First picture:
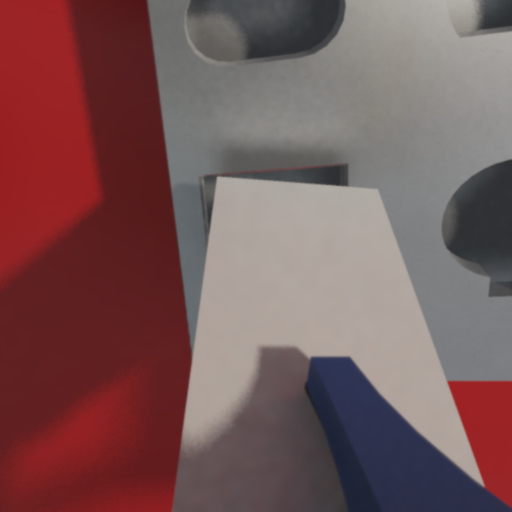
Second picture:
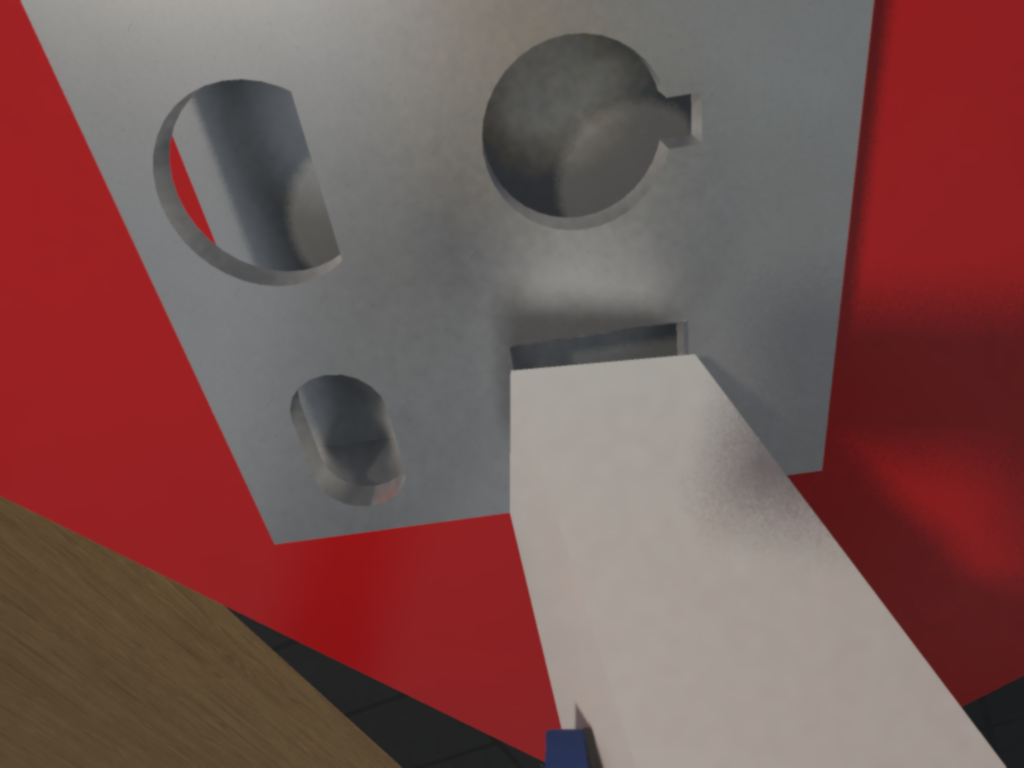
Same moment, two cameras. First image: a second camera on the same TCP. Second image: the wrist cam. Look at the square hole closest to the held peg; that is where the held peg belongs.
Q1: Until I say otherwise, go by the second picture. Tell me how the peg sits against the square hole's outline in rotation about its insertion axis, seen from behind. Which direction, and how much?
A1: Clockwise, 9 degrees
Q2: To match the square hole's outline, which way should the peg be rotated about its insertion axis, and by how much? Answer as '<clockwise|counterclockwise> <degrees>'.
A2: counterclockwise 9
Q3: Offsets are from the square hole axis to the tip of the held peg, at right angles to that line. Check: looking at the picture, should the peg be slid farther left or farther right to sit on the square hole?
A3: Farther right
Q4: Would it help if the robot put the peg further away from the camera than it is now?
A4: Yes
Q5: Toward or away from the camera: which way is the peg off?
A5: Toward the camera
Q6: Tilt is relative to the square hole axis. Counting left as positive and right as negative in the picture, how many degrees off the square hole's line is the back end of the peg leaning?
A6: -7°
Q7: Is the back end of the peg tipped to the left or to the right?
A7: right
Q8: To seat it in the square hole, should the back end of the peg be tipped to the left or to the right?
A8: left
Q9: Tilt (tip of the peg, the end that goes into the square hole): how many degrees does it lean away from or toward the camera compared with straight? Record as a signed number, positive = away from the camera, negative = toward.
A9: -4°
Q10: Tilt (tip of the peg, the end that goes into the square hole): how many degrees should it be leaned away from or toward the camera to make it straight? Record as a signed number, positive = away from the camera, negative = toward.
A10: 4°
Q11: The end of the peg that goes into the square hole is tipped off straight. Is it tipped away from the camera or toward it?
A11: toward
